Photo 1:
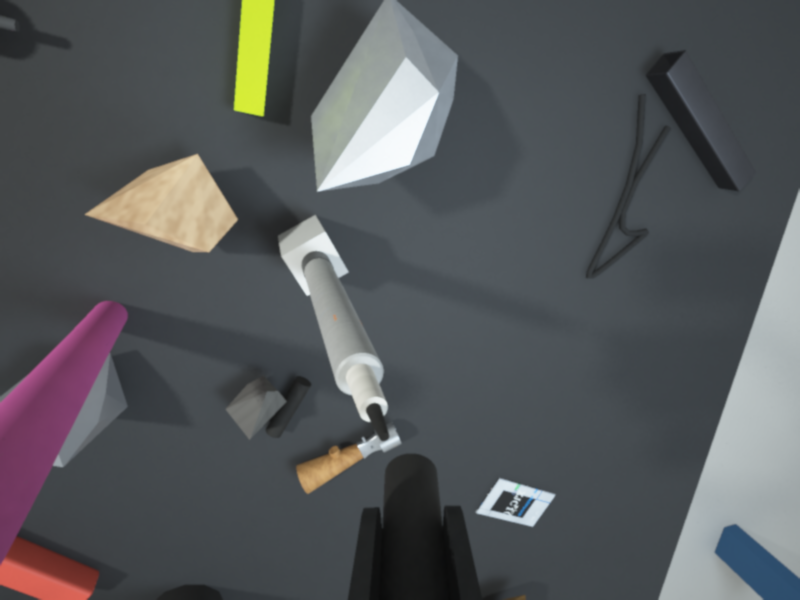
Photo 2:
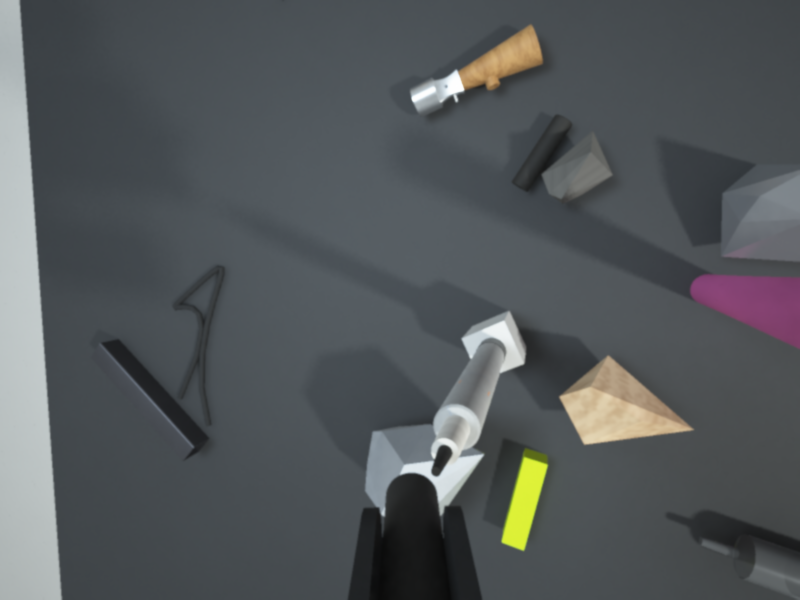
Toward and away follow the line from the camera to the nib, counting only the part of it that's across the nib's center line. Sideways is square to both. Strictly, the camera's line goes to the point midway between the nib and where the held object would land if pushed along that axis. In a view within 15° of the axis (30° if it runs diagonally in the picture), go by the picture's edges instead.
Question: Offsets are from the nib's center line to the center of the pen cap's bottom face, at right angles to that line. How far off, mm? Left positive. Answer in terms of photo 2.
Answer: 2.1 mm
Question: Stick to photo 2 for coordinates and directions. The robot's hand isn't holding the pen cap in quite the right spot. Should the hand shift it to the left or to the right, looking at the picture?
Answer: It should shift it to the right.
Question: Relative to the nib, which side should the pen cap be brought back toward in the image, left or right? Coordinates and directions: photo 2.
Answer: Right
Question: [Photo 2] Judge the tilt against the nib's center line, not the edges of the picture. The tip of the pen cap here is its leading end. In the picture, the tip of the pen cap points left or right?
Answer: left
